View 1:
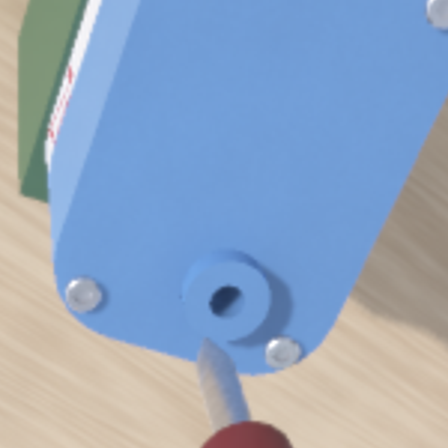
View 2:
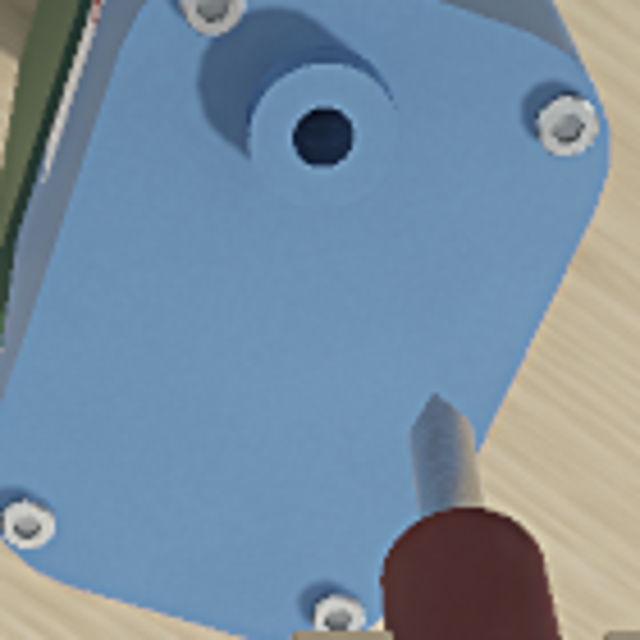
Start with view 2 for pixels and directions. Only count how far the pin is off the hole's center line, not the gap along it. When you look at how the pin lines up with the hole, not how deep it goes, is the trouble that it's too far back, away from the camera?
Yes
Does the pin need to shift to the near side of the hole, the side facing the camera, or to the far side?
near
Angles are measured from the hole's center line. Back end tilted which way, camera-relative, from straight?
Toward the camera.
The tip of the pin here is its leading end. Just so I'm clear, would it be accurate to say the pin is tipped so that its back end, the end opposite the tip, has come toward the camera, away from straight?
Yes
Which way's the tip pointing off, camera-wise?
Away from the camera.
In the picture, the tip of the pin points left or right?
right
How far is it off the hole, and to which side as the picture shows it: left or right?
4.3 mm to the right
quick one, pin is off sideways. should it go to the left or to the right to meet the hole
to the left
